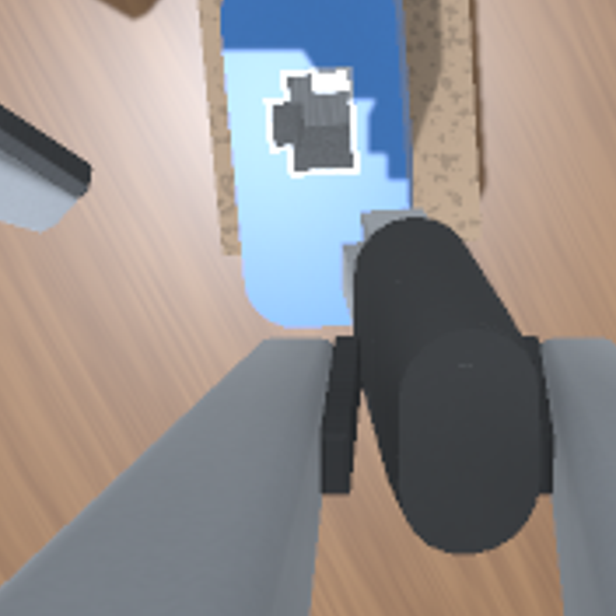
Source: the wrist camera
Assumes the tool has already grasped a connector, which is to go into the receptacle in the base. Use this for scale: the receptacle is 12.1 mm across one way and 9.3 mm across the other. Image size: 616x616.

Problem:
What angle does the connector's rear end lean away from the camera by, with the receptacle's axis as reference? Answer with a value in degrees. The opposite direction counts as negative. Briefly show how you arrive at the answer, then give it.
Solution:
Leading end at x=392, y=262
30 mm back along its center line: x=439, y=370
If it were straight, that would be at x=388, y=423
The difference has a component of 52.5 px toward the camera
At about 10.68 px/mm, that's 52.5 / 10.68 = 4.9 mm
Its rear end leans asin(4.9 / 30) = 9° that way, so its leading end points away from the camera
Final answer: -9
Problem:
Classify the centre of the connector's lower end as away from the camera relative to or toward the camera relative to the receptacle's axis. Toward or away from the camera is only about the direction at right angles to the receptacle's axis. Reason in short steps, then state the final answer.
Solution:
Leading end at x=392, y=262, receptacle at x=320, y=121
Gap along the axis ≈ 19.2 mm
Pushed straight in, it lands at x=394, y=190
Its miss has a component of 61.4 px away from the camera
Scale that way ≈ 7.84 px/mm
Offset = 61.4 / 7.84 = 7.8 mm
Final answer: Away
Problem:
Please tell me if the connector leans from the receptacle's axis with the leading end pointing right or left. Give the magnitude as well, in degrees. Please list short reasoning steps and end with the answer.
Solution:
Leading end at x=392, y=262
30 mm back along its center line: x=439, y=370
If it were straight, that would be at x=388, y=423
The difference has a component of 45.0 px right
At about 11.76 px/mm, that's 45.0 / 11.76 = 3.8 mm
Its rear end leans asin(3.8 / 30) = 7° that way, so its leading end points left
Final answer: Left, 7°
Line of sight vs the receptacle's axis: 21°
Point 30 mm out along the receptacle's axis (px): x=300, y=230
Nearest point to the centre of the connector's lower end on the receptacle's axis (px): x=308, y=186
